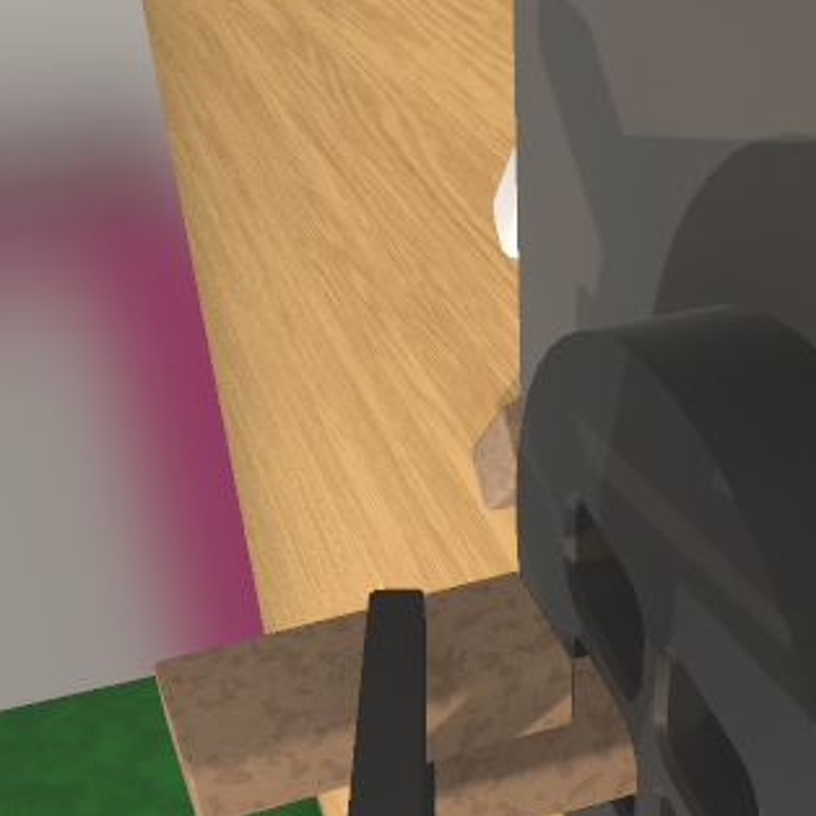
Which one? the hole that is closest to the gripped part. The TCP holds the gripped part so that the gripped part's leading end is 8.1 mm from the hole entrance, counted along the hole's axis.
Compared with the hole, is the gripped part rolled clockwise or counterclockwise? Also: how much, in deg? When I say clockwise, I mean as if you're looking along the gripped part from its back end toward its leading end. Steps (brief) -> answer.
Across its leading end, its midline runs from (517, 599) to (573, 693)
Matched to the hole, that would run from (517, 600) to (574, 692)
So it's rolled about 1° clockwise
So: 1° clockwise
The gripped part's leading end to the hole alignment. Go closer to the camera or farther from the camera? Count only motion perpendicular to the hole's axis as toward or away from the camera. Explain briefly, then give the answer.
Leading end at (544, 644), hole at (601, 596)
Gap along the axis ≈ 8.1 mm
Pushed straight in, it lands at (614, 628)
Its miss has a component of 5.0 px closer to the camera
Scale that way ≈ 2.59 px/mm
Offset = 5.0 / 2.59 = 1.9 mm
So: Farther
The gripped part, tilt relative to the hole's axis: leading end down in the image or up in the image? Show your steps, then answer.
Leading end at (544, 644)
30 mm back along its center line: (277, 717)
If it were straight, that would be at (274, 709)
The difference has a component of 8.3 px down in the image
At about 9.6 px/mm, that's 8.3 / 9.6 = 0.9 mm
Its back end leans asin(0.9 / 30) = 2° that way, so its leading end points up in the image
So: Up
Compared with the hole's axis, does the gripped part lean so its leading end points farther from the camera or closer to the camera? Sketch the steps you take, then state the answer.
If it were straight, the gripped part would be seen about 76° from end-on
It's seen about 73° from end-on
Its back end leans 76 - 73 = 3° closer to the camera, so its leading end points farther from the camera
So: Farther
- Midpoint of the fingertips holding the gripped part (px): (403, 648)
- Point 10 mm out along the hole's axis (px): (516, 616)
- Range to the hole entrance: 16.4 cm
